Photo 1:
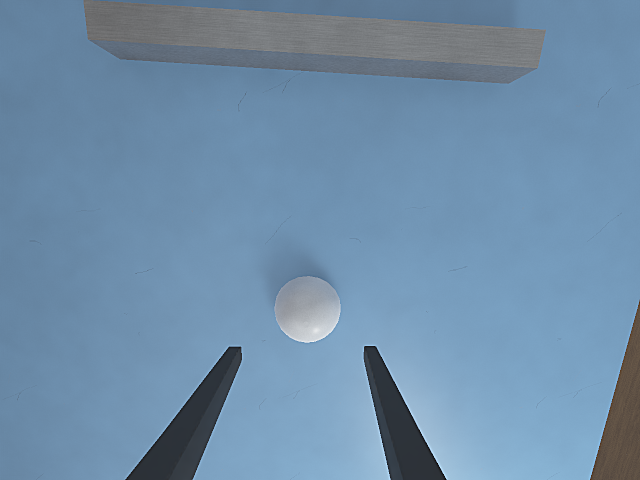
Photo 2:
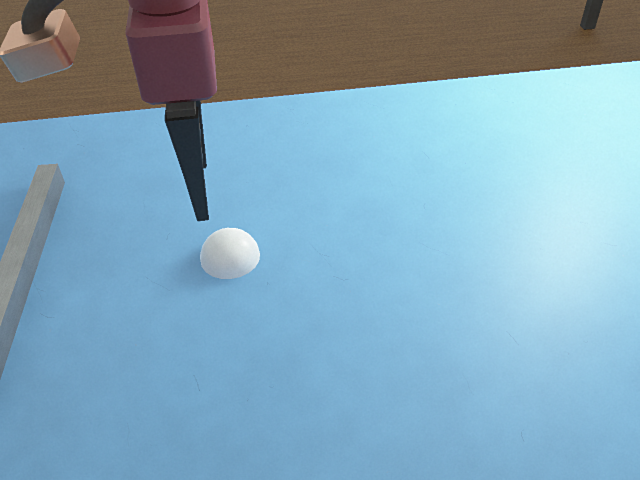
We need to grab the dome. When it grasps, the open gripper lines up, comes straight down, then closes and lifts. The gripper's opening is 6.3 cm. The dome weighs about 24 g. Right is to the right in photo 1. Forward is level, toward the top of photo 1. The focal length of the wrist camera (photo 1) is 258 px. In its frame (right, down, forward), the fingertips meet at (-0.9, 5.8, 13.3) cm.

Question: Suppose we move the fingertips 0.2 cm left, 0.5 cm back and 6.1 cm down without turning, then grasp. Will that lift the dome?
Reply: No

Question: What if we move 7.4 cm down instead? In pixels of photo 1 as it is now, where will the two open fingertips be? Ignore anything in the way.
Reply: (269, 293) and (348, 292)

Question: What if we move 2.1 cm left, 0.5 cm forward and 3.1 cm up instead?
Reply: (164, 392) and (323, 392)

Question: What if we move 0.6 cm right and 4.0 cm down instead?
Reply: (268, 314) and (362, 314)

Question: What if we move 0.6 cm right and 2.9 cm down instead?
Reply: (264, 323) and (365, 322)
